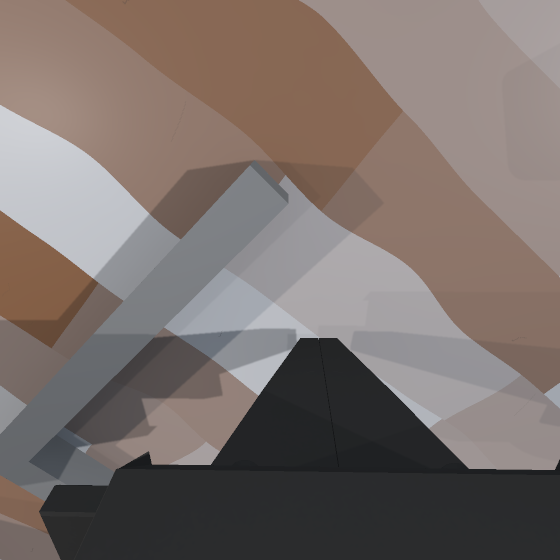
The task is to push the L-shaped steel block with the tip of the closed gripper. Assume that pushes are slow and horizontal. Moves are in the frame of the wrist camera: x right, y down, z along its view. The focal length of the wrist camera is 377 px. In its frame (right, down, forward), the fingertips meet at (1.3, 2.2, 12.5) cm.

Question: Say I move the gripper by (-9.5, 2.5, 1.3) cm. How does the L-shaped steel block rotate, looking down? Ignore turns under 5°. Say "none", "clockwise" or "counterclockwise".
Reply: none

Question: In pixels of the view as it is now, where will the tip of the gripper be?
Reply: (55, 407)

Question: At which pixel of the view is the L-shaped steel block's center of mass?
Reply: (109, 391)
